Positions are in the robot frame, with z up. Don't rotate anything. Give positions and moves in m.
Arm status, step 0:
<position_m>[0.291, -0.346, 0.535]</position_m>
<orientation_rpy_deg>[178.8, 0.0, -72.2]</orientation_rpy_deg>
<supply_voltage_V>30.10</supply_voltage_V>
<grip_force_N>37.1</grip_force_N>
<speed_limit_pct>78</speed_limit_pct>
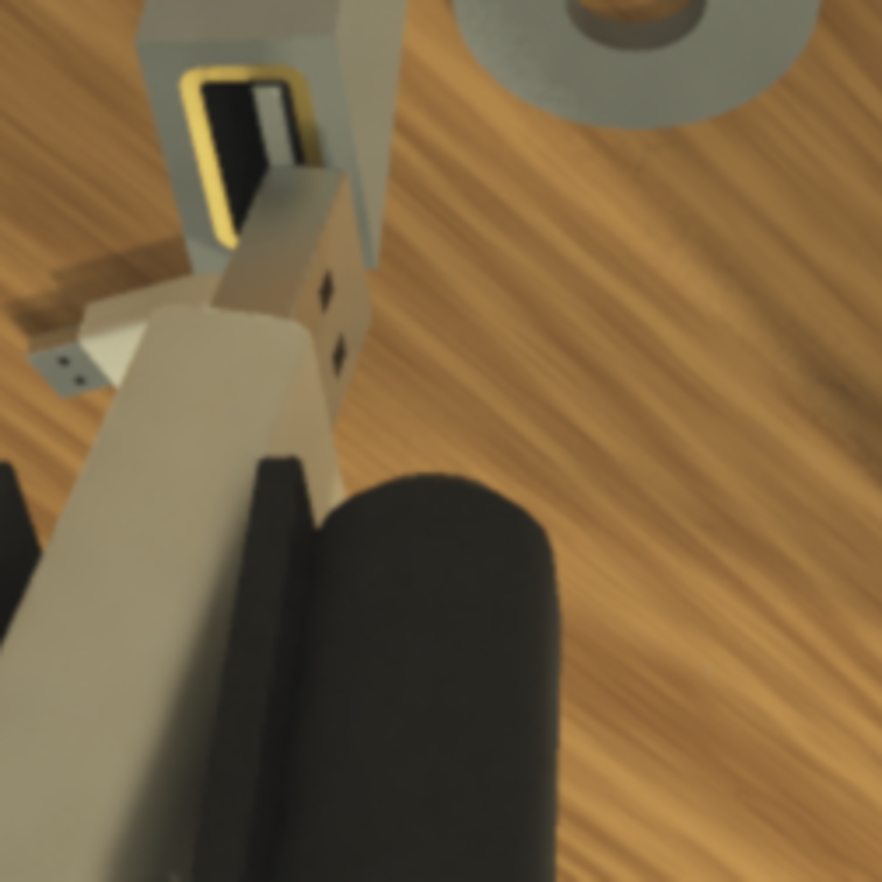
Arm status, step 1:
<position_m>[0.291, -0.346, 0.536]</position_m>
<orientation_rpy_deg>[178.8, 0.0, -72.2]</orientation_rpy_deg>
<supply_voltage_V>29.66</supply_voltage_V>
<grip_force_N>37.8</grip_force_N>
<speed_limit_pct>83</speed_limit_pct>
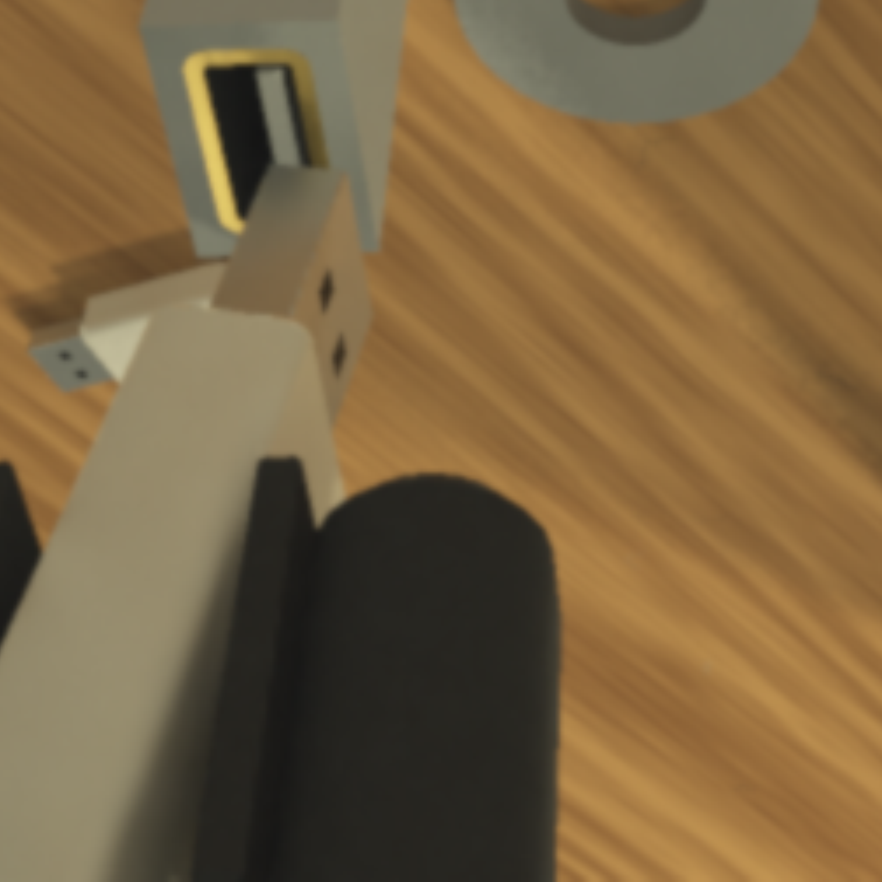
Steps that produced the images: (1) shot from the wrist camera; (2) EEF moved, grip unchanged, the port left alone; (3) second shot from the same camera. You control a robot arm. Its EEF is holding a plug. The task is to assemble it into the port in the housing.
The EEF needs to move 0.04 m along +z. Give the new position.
[0.291, -0.346, 0.576]
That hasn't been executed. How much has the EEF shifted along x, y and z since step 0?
[0.000, 0.000, 0.001]
